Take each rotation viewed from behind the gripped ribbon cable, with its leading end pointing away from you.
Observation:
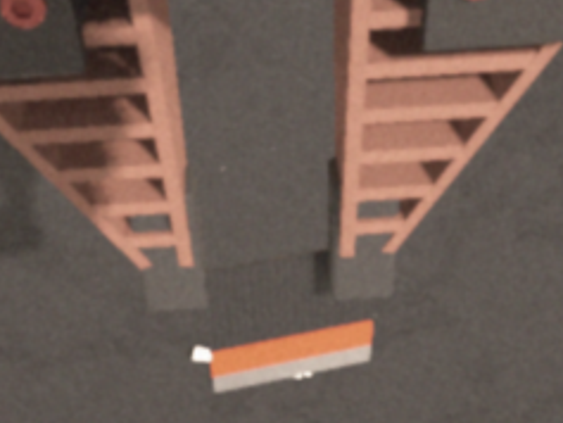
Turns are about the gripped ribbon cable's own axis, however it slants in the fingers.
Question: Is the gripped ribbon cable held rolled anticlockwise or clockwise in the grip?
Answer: Anticlockwise
